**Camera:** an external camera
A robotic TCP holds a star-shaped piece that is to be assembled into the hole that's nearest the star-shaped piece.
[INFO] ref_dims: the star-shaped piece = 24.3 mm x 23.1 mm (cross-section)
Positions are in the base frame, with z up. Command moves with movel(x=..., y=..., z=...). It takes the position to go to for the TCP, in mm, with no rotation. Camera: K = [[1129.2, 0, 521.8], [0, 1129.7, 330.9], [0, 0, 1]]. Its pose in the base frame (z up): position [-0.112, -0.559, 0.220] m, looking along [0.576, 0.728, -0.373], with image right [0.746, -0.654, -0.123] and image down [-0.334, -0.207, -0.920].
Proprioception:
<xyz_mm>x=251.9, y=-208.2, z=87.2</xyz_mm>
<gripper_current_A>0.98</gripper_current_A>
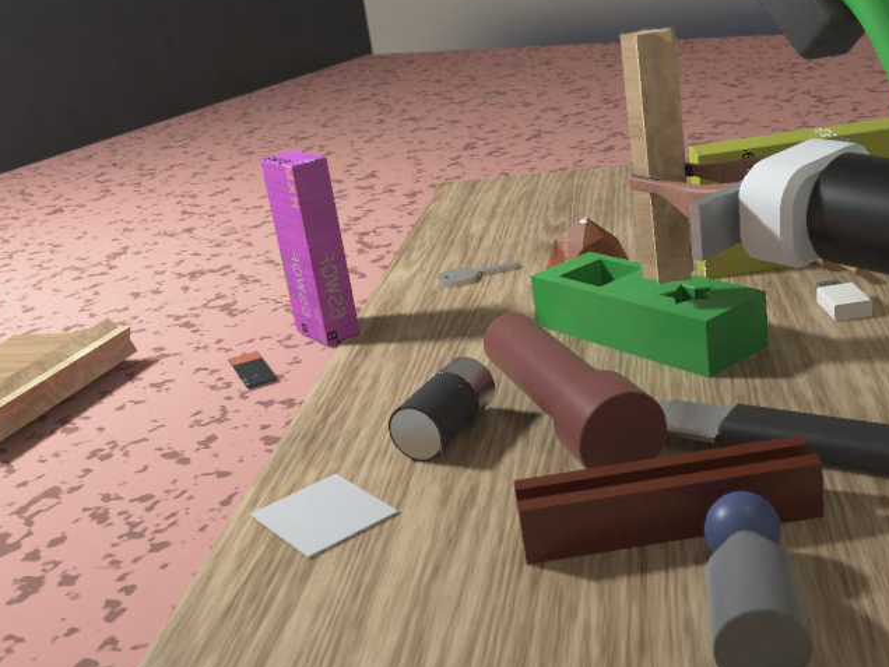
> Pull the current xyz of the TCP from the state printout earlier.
x=251.9, y=-208.2, z=87.2
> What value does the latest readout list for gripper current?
0.98 A
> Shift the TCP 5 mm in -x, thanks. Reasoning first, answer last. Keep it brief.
Now at x=251.9, y=-208.2, z=87.2
Move by x=-5.0, y=0.0, z=0.0
x: 251.9 - 5.0 = 246.9
y: -208.2 + 0.0 = -208.2
z: 87.2 + 0.0 = 87.2
So: movel(x=246.9, y=-208.2, z=87.2)
